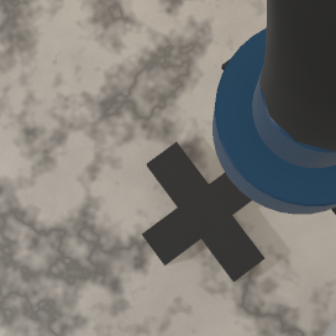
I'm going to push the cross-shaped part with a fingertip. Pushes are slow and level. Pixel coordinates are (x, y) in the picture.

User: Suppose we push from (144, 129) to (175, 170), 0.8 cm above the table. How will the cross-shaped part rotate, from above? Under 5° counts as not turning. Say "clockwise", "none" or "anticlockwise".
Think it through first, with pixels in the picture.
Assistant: In the picture, it goes mostly down.
The center of mass is at (204, 211).
The push's line passes through the center of mass.
Pushing down, through the center of mass, slides it with almost no turn.
Answer: none
